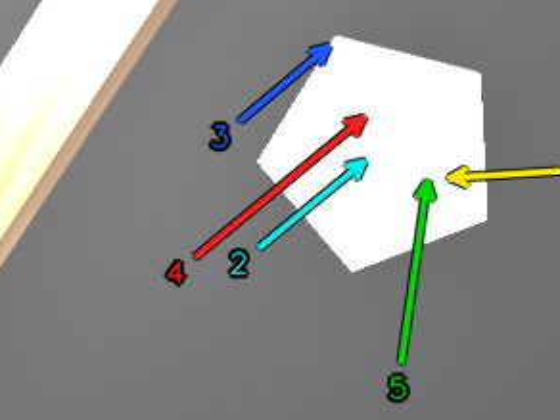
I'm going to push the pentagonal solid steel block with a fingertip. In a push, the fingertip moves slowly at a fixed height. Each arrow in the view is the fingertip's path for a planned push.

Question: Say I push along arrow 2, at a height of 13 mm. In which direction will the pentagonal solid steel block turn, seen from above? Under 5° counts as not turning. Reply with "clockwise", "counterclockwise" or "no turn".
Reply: no turn

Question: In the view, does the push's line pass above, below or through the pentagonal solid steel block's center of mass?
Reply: Through it

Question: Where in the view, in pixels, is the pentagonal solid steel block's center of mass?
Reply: (382, 149)

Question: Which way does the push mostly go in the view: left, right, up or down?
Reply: right

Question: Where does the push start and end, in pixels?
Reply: From (260, 246) to (363, 161)
